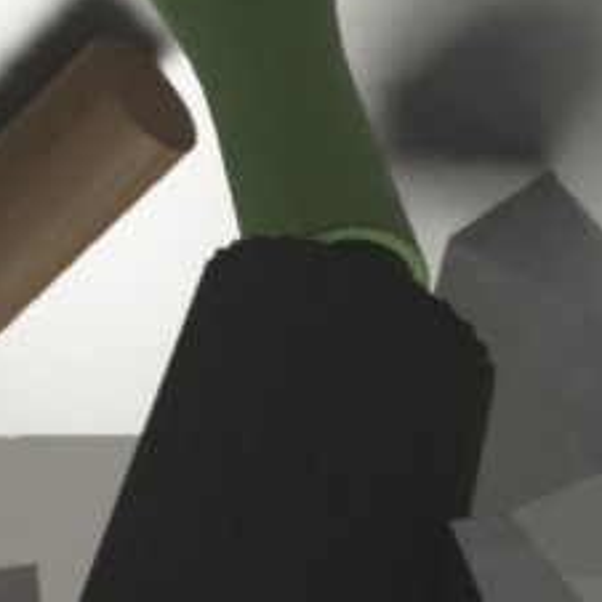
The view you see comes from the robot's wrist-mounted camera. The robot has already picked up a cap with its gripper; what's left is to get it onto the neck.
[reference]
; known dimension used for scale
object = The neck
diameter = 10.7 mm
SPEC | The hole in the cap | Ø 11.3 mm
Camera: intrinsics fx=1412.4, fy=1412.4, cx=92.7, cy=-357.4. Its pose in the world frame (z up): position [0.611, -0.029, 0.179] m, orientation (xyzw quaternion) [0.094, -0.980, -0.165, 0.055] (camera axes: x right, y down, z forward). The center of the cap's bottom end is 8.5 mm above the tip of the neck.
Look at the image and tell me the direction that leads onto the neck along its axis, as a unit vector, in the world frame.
[0.00, 0.00, -1.00]

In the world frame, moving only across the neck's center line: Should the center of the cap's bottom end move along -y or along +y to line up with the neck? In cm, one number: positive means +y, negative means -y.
0.56

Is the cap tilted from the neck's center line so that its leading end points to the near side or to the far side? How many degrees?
near side, 11°

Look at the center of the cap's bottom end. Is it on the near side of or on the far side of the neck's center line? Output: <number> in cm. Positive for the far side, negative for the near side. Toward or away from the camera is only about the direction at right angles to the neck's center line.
-0.67

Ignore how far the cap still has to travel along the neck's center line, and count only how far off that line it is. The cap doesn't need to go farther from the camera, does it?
Yes, it does.

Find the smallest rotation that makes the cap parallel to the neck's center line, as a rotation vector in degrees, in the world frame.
[24, -23, 0]

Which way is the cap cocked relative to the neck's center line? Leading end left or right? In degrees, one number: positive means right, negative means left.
32

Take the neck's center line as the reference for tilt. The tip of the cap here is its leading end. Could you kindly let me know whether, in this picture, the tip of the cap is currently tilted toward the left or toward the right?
The tip is tilted toward the right.

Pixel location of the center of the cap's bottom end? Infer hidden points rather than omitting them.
(343, 329)

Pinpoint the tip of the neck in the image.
(344, 296)

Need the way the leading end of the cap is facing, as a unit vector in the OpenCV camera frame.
[0.39, -0.58, 0.72]

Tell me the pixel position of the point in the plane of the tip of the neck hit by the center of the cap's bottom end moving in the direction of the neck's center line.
(308, 215)
